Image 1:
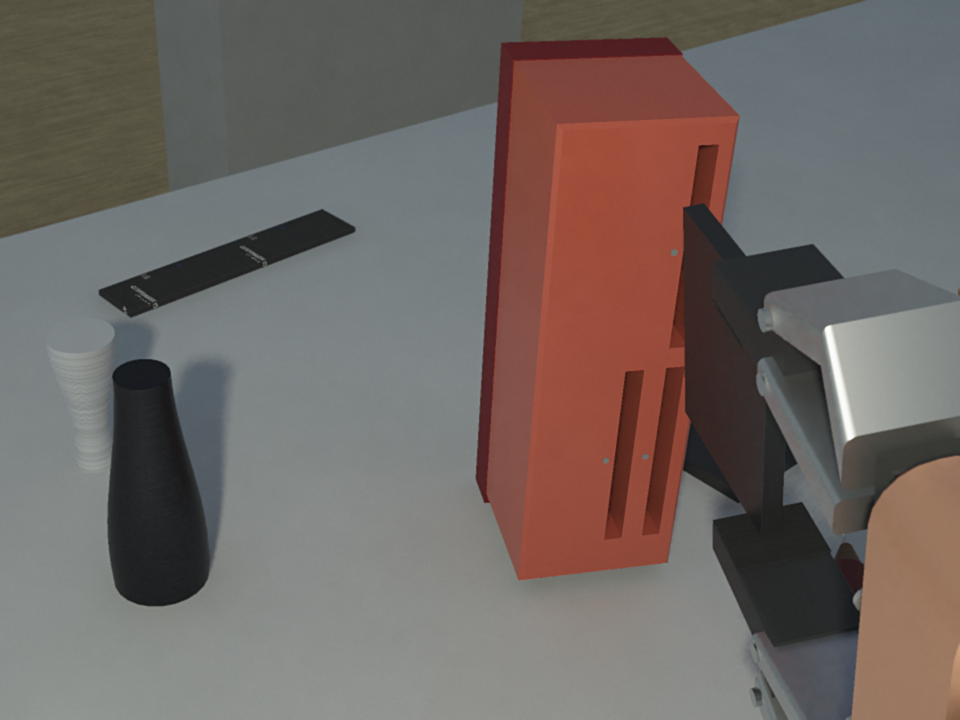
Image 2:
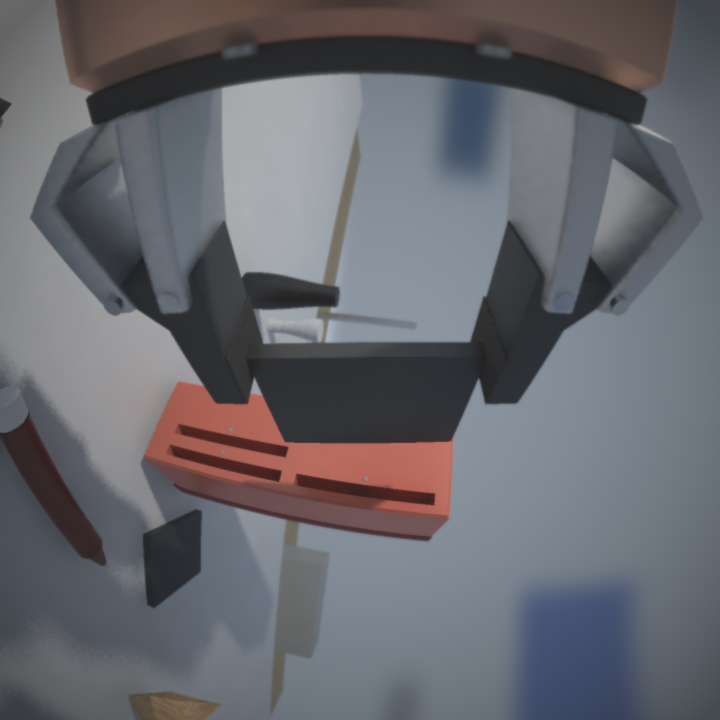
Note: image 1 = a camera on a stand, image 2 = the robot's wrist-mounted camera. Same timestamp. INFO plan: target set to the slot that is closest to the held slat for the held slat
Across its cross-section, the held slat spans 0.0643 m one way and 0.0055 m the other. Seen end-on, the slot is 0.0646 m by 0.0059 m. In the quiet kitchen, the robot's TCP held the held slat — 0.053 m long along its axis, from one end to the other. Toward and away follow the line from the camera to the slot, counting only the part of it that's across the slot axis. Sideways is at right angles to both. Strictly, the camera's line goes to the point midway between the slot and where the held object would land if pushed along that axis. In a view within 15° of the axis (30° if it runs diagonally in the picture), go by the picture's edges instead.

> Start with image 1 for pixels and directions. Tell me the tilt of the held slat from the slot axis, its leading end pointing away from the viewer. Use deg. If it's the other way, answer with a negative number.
-1
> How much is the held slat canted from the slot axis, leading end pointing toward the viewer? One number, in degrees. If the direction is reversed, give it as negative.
1
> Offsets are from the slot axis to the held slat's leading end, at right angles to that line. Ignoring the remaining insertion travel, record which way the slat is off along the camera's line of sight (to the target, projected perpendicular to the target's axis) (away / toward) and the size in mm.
Toward, 6.9 mm
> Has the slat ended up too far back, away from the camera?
No
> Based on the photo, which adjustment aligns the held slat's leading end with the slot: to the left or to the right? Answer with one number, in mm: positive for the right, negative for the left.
9.5
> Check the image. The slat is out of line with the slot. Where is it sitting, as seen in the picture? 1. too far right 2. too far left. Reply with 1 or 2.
2
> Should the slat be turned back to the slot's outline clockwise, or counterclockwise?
clockwise
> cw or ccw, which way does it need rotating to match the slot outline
cw
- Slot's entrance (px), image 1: (693, 250)
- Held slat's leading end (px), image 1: (693, 312)
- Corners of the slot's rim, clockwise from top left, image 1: (698, 145), (719, 144), (687, 346), (669, 348)
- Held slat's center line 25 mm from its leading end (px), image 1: (730, 365)
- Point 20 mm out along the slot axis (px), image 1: (718, 285)
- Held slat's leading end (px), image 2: (367, 437)
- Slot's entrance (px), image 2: (364, 490)
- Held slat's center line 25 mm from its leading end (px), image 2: (367, 404)
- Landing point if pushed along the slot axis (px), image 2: (367, 467)
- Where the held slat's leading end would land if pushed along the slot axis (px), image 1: (653, 254)
